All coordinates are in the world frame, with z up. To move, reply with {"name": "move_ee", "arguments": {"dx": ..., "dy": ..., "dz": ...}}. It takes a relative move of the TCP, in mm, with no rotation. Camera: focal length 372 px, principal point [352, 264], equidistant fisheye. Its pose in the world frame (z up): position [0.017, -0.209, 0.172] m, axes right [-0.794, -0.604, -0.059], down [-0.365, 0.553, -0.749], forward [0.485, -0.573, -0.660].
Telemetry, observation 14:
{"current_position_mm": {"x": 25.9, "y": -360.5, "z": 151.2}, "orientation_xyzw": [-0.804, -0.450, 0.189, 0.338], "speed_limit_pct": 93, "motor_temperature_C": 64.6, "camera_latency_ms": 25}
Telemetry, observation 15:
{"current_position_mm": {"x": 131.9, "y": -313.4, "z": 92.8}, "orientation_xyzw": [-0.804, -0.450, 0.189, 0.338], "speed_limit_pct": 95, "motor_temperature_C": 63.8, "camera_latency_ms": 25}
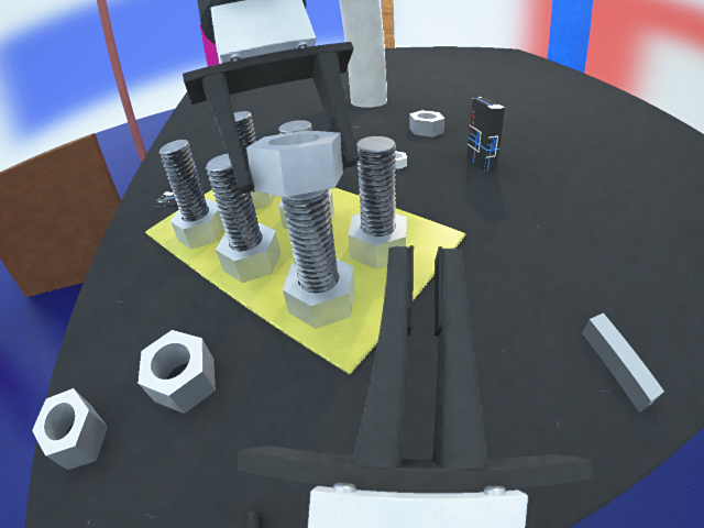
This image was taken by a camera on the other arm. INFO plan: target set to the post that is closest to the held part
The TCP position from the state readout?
{"x": 131.9, "y": -313.4, "z": 92.8}
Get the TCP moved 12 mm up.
{"name": "move_ee", "arguments": {"dx": 0.0, "dy": 0.0, "dz": 12.0}}
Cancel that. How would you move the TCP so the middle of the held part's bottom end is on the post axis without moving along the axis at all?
{"name": "move_ee", "arguments": {"dx": 0.9, "dy": -3.4, "dz": 0.0}}
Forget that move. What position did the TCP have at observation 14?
{"x": 25.9, "y": -360.5, "z": 151.2}
